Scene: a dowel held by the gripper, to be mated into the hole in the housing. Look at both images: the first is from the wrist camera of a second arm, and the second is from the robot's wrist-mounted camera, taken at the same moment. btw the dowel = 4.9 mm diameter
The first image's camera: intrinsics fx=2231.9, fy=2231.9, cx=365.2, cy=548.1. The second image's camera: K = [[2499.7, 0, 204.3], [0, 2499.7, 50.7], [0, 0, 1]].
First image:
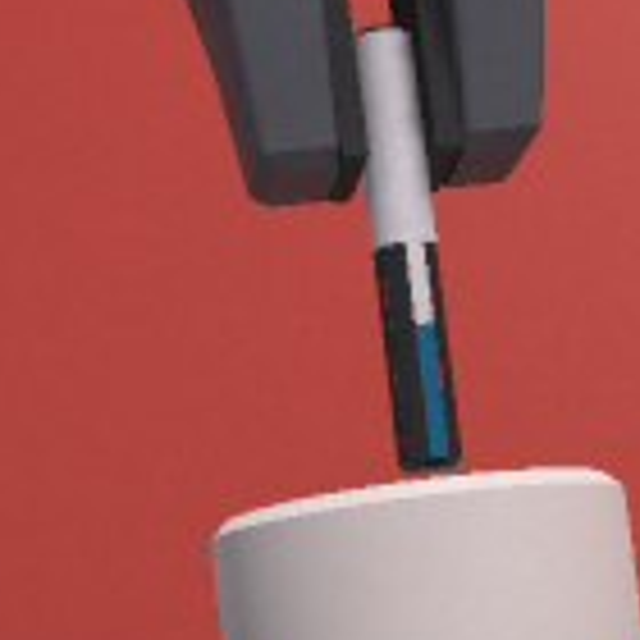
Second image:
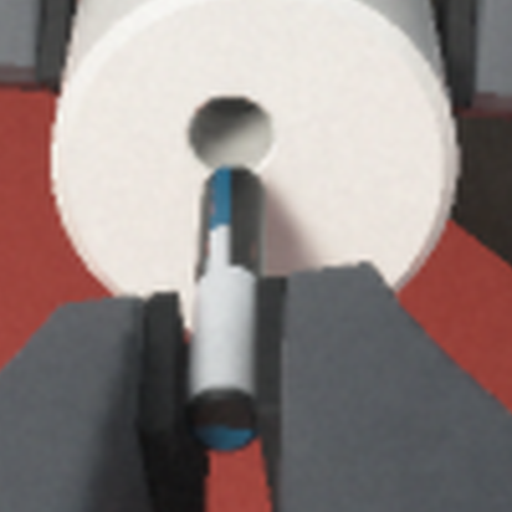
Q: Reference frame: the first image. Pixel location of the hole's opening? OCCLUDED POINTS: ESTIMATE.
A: [437, 494]
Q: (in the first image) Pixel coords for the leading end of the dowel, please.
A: [431, 471]
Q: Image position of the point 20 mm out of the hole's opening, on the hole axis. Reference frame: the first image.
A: [401, 226]
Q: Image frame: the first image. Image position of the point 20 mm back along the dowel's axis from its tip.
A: [400, 209]
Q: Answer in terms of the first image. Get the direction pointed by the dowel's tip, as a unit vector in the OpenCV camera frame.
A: [0.12, 0.99, -0.10]
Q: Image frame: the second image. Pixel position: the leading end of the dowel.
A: [233, 191]
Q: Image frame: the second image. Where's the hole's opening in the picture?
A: [231, 137]
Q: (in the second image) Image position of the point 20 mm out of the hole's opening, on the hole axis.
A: [229, 254]
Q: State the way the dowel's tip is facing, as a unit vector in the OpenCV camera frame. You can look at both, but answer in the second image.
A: [0.03, -0.38, 0.93]
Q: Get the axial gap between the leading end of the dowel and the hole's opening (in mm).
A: 2.1
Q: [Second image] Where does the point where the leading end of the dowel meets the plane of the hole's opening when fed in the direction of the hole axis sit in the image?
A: [234, 179]
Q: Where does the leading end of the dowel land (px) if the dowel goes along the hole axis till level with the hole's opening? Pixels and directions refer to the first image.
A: [435, 499]
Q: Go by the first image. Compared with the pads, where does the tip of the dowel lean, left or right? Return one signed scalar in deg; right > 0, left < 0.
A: -1.1
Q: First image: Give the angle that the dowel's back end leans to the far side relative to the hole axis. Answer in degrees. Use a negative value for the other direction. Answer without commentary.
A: 0.9
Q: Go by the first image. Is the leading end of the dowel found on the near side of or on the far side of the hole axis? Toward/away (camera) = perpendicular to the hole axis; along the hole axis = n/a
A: far side
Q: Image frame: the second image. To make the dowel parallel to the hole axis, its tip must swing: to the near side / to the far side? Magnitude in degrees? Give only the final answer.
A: 0.9° to the far side
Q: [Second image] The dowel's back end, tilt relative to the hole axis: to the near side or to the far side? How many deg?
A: 0.9° to the far side
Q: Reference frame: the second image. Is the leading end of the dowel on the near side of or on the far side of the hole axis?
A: far side
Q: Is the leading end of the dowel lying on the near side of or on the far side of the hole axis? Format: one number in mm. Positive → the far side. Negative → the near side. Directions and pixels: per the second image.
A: 3.4
